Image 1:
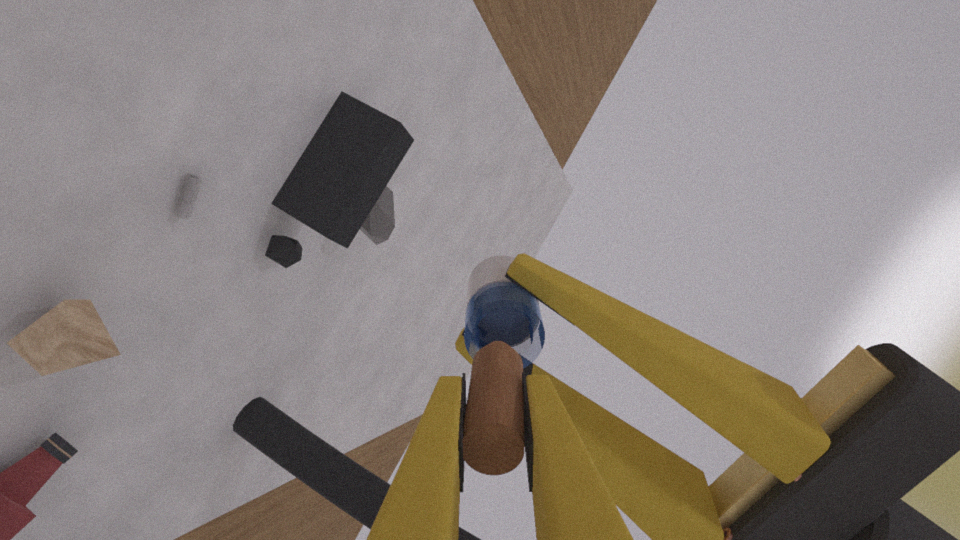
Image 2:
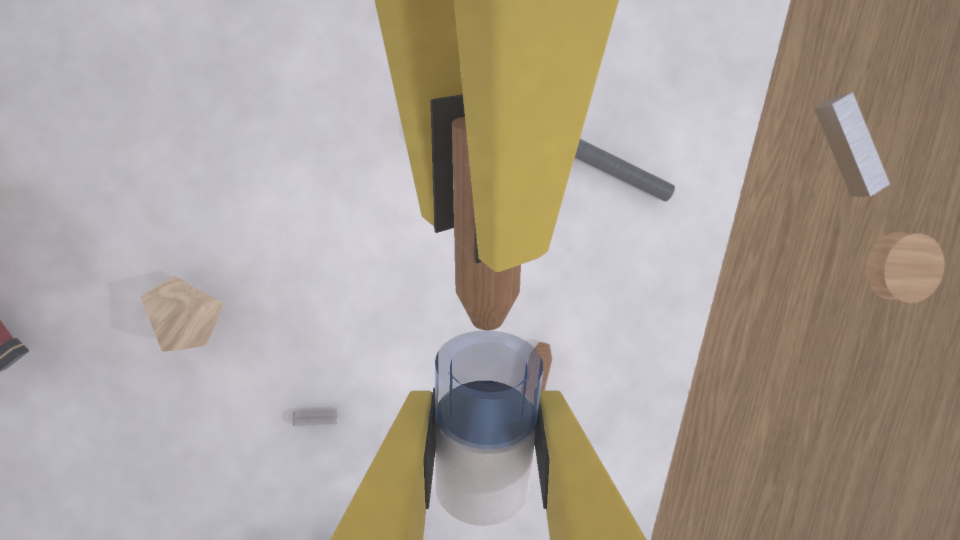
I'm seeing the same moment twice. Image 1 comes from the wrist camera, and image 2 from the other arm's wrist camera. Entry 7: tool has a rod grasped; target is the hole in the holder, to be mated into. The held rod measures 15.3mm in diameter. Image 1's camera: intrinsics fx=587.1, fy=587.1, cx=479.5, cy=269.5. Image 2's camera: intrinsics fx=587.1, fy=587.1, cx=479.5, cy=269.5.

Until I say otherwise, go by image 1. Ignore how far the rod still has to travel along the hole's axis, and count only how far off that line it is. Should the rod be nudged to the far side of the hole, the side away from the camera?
Yes
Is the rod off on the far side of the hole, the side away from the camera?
No
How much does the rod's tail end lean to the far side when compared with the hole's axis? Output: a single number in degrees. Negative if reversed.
0
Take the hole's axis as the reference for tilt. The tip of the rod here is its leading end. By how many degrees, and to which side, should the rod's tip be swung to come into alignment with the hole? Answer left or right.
3 degrees, left
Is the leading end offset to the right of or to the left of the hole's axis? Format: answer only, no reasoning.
Left
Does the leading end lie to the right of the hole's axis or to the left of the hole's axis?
Left
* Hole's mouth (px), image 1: (504, 337)
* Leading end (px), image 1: (498, 351)
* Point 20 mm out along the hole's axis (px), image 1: (506, 367)
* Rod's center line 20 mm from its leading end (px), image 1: (496, 385)
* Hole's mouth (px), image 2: (489, 362)
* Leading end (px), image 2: (487, 321)
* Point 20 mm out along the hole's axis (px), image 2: (493, 294)
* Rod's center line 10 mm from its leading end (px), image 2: (487, 286)
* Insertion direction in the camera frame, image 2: [-0.04, 0.87, 0.50]
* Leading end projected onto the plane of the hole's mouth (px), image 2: (485, 356)
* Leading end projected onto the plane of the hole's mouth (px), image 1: (497, 335)
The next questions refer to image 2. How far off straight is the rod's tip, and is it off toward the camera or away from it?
2°, toward the camera
